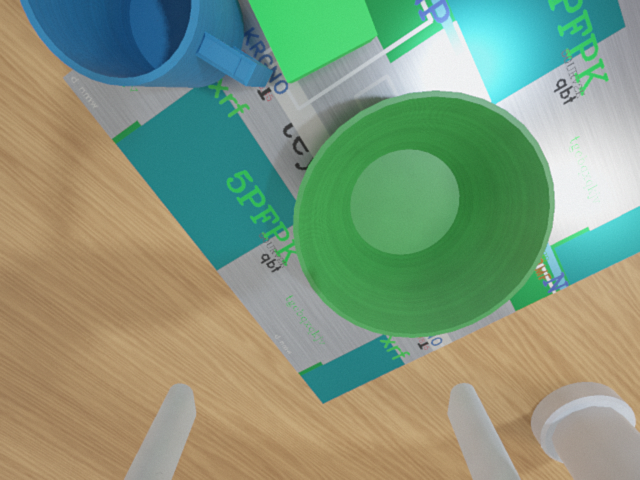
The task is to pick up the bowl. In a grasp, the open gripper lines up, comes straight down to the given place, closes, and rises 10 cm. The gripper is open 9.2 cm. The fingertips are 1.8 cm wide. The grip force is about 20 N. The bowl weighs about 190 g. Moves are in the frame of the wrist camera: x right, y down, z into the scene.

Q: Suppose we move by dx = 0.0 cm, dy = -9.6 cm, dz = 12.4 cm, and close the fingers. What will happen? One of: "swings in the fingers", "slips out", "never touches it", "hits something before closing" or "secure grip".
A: swings in the fingers

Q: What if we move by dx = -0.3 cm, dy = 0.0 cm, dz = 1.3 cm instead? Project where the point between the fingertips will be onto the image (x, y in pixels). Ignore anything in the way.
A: (314, 387)

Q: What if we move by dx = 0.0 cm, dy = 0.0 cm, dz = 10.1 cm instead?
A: (321, 333)

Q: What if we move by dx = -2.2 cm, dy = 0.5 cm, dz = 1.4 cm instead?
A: (266, 399)
